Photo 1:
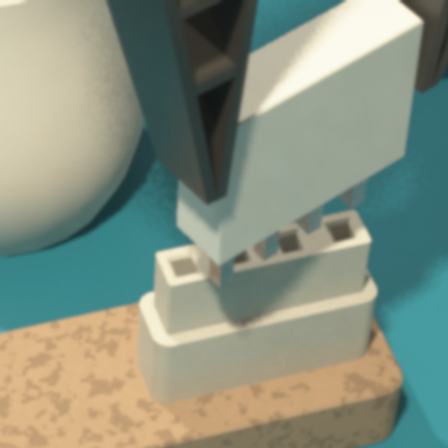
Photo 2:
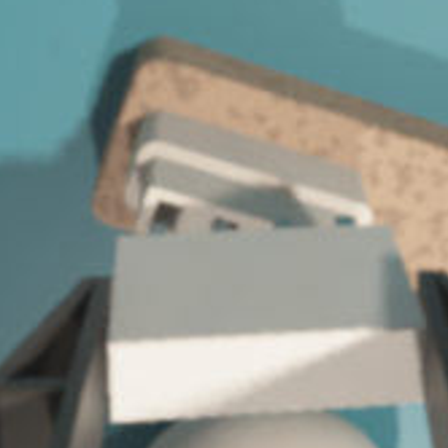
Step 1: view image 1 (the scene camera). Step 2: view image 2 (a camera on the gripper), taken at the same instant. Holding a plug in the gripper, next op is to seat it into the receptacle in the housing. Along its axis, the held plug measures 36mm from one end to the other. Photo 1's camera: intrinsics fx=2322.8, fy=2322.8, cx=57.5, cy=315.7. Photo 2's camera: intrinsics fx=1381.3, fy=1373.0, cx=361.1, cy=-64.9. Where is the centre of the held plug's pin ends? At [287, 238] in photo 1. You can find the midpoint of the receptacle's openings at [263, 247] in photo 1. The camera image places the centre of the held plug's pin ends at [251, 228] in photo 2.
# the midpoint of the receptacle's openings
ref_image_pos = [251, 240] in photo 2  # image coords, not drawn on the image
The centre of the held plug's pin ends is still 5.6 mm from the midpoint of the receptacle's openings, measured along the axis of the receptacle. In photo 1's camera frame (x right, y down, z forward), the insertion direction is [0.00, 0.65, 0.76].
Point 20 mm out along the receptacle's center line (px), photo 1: [274, 148]
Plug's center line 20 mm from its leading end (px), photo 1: [296, 140]
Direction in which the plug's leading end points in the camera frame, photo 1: [0.02, 0.63, 0.78]
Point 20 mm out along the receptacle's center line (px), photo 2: [255, 314]
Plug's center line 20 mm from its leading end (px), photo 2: [261, 301]
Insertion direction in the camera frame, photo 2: [-0.10, -0.23, 0.97]
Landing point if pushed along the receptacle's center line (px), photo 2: [250, 210]
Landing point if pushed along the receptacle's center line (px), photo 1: [284, 265]
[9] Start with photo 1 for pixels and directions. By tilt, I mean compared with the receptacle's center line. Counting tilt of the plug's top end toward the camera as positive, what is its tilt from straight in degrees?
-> 1.8°
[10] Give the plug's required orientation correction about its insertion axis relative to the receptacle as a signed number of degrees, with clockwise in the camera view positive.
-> 20.0°
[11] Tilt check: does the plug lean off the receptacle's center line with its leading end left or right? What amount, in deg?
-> Right, 1.0°
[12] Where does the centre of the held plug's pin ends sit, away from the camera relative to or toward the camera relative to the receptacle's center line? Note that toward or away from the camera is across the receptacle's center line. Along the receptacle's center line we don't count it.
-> Toward
